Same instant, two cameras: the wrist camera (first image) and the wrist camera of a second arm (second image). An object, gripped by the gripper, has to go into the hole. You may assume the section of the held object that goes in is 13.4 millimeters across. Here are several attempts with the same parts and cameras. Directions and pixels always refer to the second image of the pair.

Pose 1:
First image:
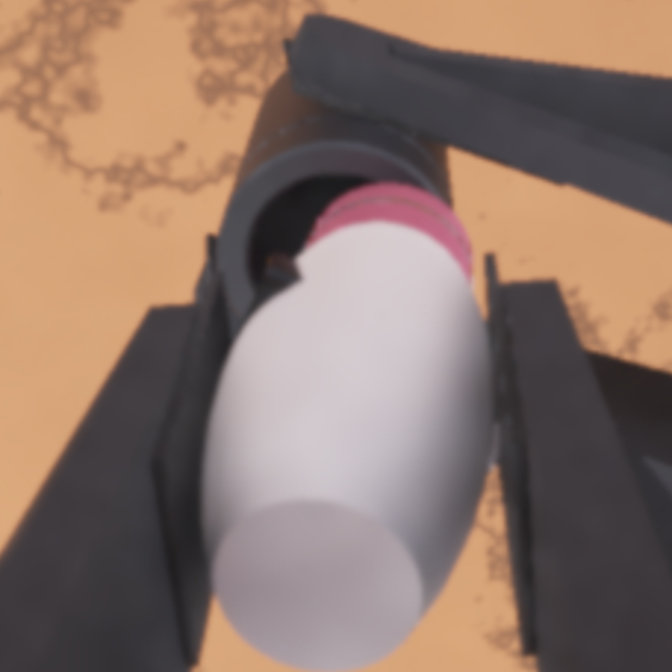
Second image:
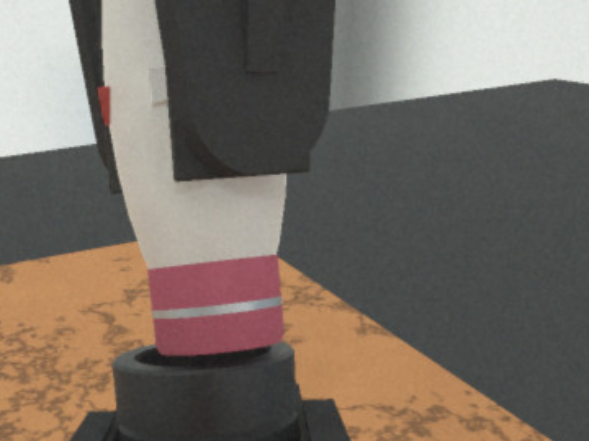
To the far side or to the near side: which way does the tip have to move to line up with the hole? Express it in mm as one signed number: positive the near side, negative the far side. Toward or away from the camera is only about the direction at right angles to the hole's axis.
-4.1
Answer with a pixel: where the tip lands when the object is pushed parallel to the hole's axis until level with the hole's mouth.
[221, 357]
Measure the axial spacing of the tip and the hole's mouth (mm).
1.2 mm

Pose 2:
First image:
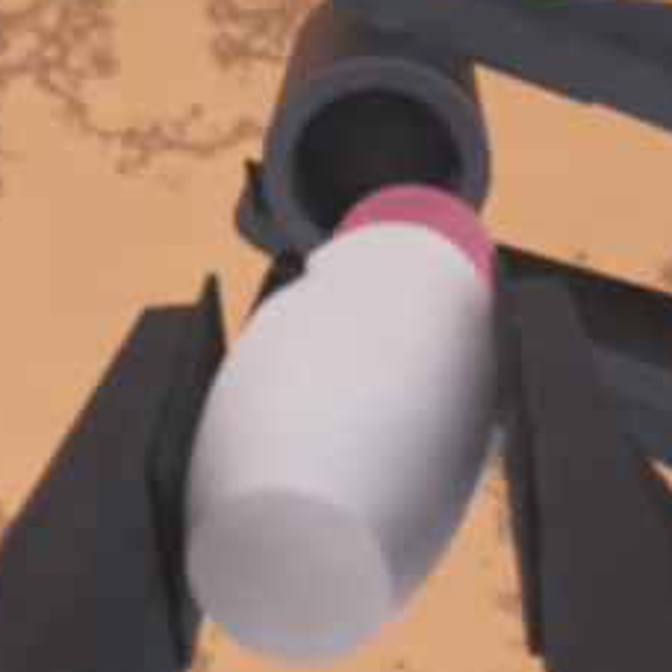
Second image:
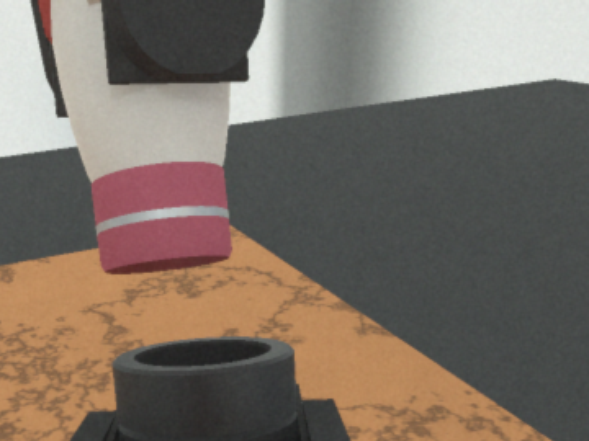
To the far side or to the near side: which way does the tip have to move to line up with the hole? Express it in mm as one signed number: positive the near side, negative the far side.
-4.5
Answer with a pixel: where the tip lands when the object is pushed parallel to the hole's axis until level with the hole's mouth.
[175, 361]
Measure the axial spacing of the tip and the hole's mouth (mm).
10.0 mm

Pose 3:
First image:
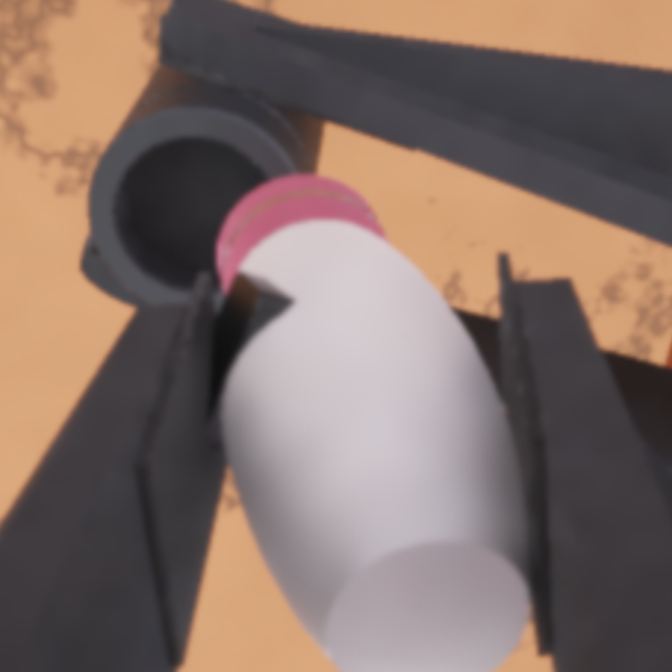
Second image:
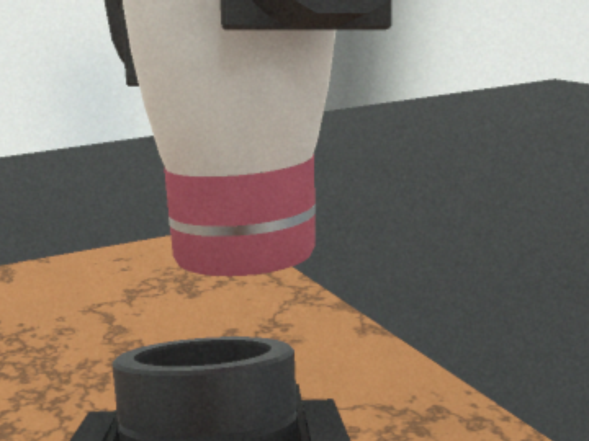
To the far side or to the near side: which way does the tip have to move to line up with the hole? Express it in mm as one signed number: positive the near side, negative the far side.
-8.8
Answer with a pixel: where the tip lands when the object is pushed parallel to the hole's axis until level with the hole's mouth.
[249, 364]
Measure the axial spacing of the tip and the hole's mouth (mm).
10.7 mm
